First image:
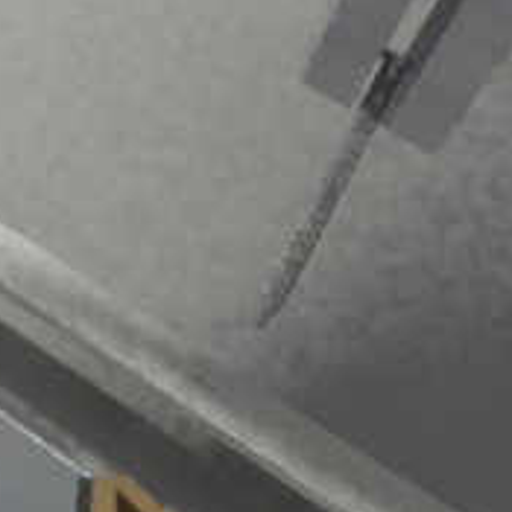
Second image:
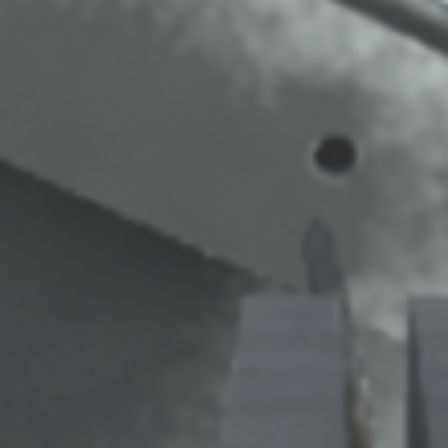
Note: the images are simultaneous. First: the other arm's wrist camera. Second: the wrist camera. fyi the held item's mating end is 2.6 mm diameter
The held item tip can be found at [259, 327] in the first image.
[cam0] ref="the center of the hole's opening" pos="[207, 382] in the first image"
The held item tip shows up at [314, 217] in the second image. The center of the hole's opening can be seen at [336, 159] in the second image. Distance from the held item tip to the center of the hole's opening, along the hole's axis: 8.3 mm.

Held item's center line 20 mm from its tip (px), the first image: [340, 169]
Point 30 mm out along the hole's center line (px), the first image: [327, 146]
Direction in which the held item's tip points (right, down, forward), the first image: [-0.43, 0.88, 0.18]
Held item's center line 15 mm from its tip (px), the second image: [335, 328]
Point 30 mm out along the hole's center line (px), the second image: [384, 380]
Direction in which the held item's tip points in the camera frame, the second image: [-0.06, -0.31, 0.95]
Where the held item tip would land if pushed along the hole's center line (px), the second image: [303, 164]
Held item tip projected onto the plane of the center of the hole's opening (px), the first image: [226, 391]

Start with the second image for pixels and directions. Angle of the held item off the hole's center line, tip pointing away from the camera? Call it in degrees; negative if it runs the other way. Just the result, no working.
0

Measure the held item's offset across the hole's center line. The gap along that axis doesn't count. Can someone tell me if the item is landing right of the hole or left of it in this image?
It's landing left of it.

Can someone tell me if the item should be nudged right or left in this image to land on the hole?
It should be nudged right.

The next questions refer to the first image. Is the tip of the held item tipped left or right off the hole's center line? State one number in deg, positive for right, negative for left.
0
